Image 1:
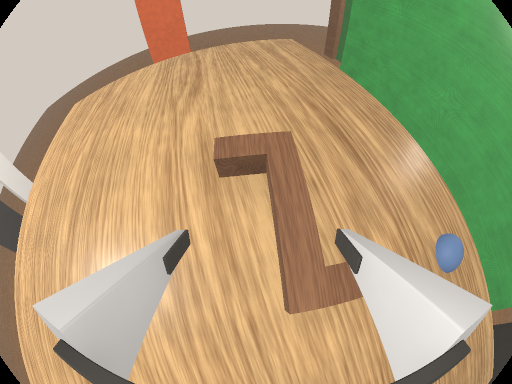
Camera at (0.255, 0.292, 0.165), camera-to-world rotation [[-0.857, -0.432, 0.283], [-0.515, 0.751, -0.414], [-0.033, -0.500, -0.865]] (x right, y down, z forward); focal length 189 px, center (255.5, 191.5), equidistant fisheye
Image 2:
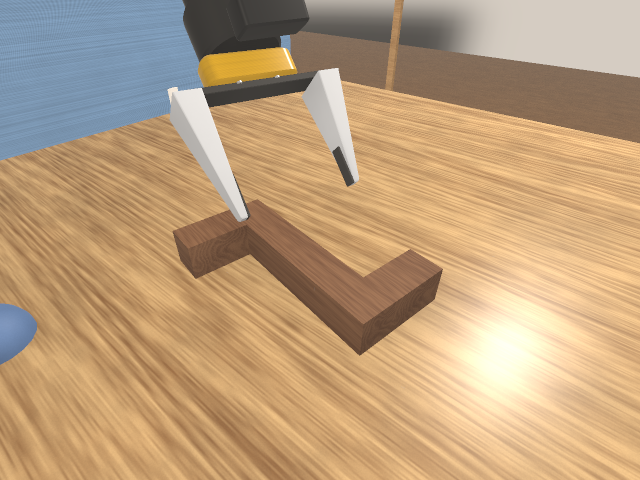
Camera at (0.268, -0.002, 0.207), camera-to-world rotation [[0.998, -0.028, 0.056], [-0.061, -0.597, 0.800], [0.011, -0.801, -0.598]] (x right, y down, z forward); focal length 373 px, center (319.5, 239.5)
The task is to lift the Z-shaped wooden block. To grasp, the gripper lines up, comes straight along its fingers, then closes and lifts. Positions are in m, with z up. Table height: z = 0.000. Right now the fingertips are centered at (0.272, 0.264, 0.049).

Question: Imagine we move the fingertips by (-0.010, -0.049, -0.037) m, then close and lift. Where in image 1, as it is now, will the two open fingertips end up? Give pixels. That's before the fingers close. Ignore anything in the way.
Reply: (245, 209) and (348, 207)

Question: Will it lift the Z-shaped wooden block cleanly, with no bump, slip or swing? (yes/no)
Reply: yes

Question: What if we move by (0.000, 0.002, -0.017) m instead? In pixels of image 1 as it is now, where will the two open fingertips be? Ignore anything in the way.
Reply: (195, 245) and (326, 244)

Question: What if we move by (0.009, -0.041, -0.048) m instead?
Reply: (225, 212) and (325, 211)

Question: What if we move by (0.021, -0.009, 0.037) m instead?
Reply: (152, 184) and (329, 181)

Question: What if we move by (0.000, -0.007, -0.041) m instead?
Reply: (210, 244) and (322, 243)

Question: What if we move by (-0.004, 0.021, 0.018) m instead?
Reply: (162, 259) and (339, 261)

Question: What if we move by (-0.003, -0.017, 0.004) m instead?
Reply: (205, 217) and (348, 215)

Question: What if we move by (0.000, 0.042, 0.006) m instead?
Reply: (150, 285) and (310, 294)
